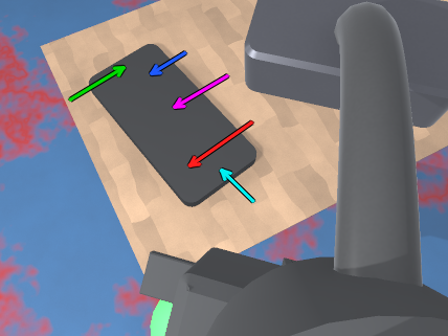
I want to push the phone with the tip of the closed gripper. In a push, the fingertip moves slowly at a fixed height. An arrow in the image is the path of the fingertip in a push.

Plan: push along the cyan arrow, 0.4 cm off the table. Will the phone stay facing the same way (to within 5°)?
Yes.
